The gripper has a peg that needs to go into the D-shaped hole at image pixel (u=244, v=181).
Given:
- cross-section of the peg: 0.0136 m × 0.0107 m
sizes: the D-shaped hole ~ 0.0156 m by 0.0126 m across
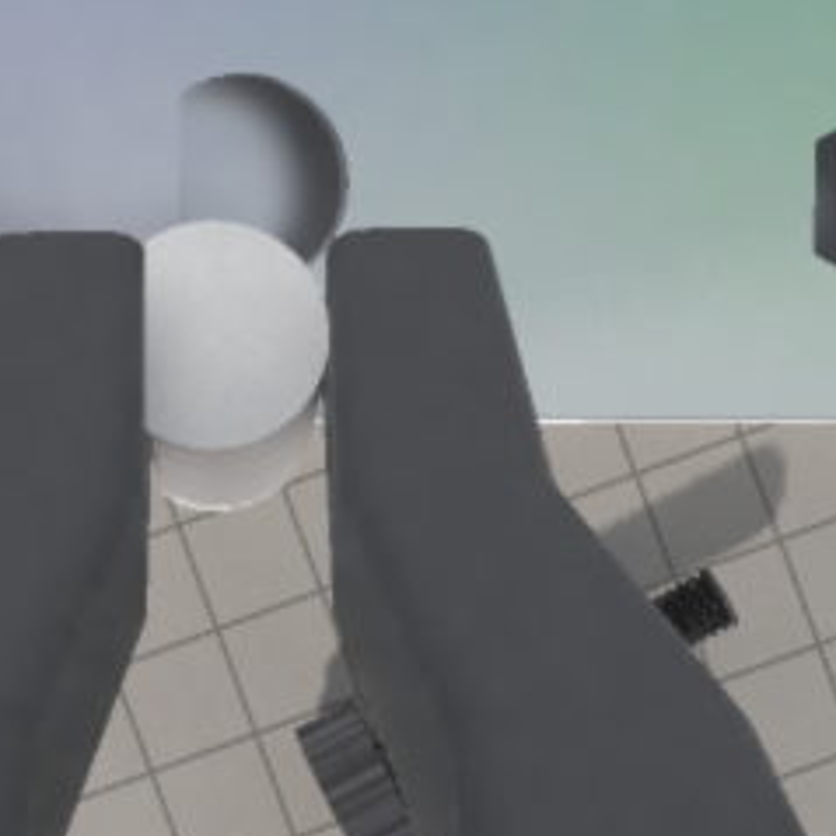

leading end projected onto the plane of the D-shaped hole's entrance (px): (210, 412)
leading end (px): (217, 414)

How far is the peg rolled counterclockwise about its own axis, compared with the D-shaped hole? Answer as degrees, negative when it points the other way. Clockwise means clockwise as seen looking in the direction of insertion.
0
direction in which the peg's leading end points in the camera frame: [0.02, 0.23, 0.97]

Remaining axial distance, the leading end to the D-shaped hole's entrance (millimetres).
Can't tell exactly when looking along the axis: roughly 0 to 9 mm. A side view would settle it.

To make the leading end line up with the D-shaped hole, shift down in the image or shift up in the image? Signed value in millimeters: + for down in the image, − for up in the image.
-16.6

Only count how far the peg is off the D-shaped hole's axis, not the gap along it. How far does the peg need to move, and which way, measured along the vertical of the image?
16.6 mm toward the top

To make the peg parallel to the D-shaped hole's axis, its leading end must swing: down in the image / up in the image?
up

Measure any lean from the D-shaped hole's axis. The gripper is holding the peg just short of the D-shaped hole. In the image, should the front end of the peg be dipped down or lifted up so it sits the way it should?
up

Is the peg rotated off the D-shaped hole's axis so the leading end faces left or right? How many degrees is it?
right, 13 degrees

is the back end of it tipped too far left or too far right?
left

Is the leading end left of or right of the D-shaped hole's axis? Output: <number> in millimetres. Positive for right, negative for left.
-2.5

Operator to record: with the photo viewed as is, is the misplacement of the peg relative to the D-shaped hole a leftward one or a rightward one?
Leftward
